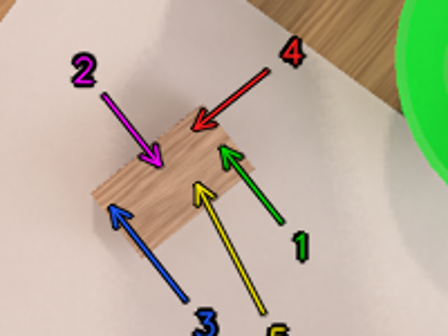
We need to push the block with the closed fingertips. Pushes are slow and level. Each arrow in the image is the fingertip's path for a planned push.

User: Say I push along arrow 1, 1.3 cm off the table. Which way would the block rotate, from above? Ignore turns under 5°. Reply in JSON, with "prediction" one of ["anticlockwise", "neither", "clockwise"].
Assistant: {"prediction": "anticlockwise"}
